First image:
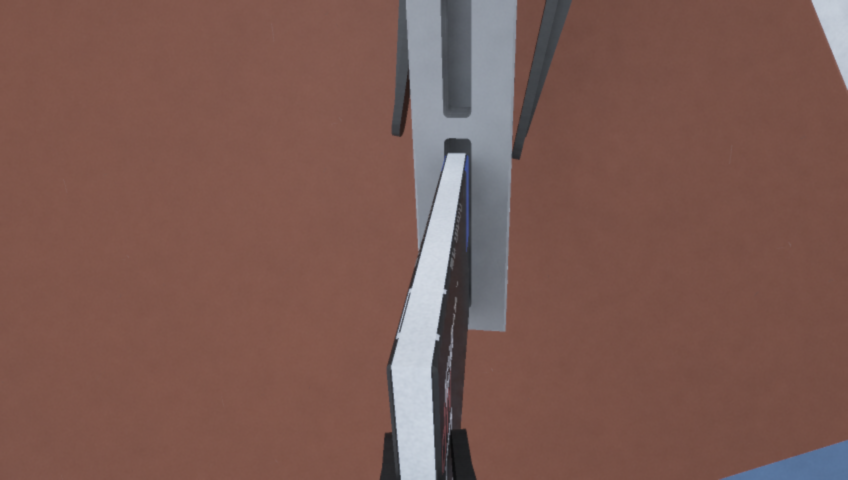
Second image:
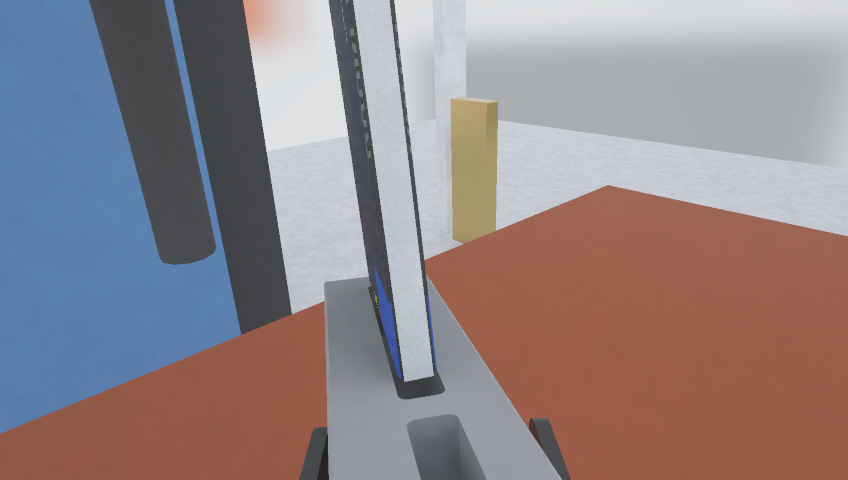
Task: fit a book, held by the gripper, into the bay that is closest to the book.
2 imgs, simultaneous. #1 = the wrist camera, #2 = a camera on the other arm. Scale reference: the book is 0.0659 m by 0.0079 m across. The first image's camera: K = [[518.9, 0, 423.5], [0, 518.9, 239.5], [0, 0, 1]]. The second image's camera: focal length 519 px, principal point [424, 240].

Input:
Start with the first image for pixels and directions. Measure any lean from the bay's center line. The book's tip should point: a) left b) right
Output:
b
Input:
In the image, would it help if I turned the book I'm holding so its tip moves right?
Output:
Yes
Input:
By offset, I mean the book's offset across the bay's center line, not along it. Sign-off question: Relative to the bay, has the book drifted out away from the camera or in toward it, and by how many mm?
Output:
Out away from the camera, 4.1 mm
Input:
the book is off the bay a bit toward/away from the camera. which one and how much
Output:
away, 4.1 mm
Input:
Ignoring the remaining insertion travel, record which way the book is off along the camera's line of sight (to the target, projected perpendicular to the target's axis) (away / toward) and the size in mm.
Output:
Away, 4.1 mm
